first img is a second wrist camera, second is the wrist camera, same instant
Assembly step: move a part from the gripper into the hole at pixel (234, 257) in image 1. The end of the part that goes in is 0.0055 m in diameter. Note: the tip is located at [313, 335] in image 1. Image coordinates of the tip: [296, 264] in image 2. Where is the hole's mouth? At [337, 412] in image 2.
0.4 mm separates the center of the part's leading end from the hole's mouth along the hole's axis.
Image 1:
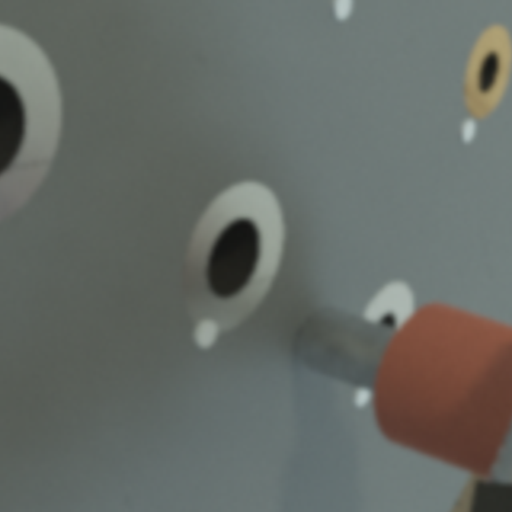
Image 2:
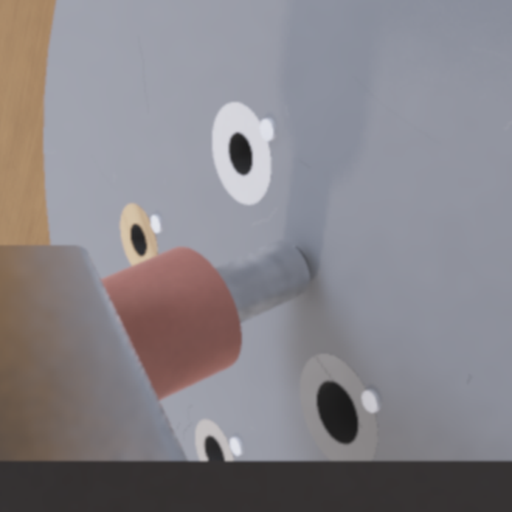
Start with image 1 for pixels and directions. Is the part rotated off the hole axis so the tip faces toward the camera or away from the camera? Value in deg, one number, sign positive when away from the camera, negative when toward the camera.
8
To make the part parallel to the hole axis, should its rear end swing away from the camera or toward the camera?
Away
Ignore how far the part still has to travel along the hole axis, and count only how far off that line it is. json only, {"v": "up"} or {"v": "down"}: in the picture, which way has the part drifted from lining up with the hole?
{"v": "down"}
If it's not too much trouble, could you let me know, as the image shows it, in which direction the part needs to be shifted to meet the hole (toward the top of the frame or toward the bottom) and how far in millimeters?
Toward the top of the frame, 4 mm
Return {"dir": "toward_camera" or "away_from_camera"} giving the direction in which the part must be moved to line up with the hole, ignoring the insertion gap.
{"dir": "toward_camera"}
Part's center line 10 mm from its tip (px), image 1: [411, 370]
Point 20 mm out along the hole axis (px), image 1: [474, 343]
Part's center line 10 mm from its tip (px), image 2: [208, 304]
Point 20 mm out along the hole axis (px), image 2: [149, 474]
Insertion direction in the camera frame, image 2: [0.92, -0.25, 0.31]
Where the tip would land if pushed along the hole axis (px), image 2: [299, 263]
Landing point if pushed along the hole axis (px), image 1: [309, 333]
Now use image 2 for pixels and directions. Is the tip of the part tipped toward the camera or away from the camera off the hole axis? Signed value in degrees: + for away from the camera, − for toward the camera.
1
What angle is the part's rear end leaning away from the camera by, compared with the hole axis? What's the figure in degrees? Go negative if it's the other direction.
-1
